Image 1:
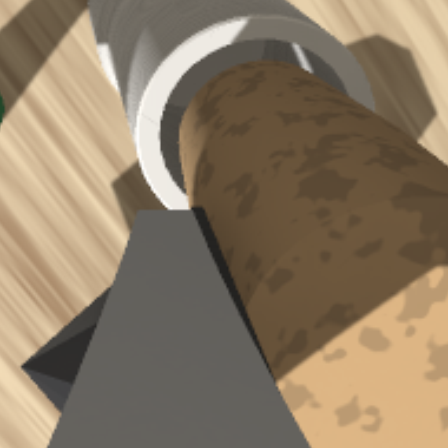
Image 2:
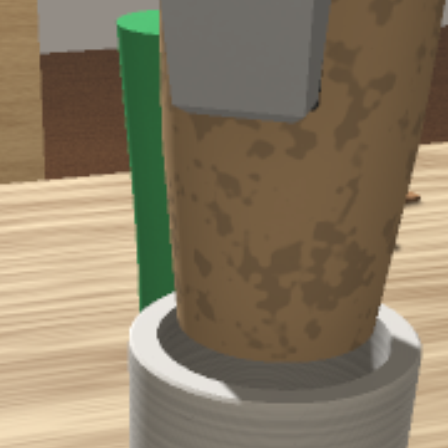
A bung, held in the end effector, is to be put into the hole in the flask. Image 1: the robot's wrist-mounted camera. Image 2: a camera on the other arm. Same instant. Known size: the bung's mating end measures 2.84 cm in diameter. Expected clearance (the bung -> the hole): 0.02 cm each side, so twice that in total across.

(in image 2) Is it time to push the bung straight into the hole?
Yes. It's lined up and straight, so push it straight in.
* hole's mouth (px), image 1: (256, 131)
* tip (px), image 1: (260, 138)
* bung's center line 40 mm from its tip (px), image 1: (382, 317)
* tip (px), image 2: (275, 317)
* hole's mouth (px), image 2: (274, 334)
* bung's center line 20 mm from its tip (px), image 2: (288, 152)
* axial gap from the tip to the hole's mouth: 2 mm
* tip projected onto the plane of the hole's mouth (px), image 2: (274, 334)
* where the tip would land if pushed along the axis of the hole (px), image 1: (256, 131)
